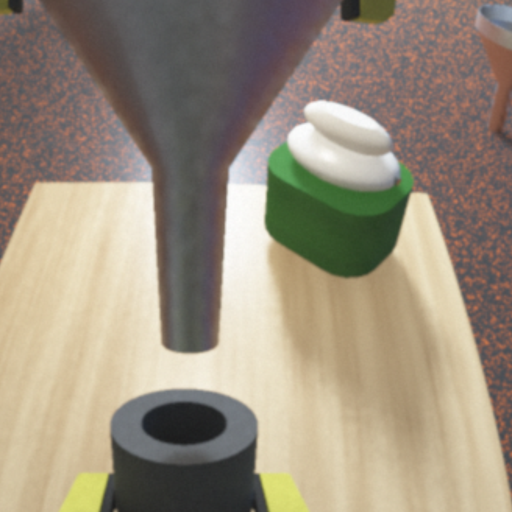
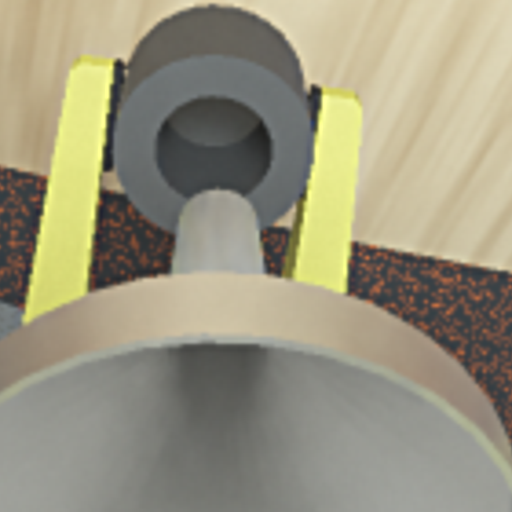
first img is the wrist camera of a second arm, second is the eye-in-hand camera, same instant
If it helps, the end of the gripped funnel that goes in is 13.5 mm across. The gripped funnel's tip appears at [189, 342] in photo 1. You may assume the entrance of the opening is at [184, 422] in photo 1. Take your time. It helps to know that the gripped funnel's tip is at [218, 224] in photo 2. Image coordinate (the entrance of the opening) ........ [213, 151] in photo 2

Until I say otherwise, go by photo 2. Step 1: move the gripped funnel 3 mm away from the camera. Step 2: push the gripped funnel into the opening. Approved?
Not yet. That move goes the wrong way. Move the gripped funnel 3 mm toward the camera. Then slide it straight in.
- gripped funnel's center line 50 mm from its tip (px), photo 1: [190, 65]
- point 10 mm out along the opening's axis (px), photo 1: [184, 378]
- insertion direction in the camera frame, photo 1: [0.00, 0.96, 0.28]
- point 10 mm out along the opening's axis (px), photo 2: [213, 178]
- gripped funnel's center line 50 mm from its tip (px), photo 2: [217, 435]
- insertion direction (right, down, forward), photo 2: [0.02, -0.31, 0.95]
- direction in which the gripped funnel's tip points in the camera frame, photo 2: [0.02, -0.31, 0.95]
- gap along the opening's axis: 19 mm
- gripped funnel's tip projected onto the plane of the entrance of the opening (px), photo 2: [218, 168]
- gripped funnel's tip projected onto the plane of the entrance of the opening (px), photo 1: [189, 429]
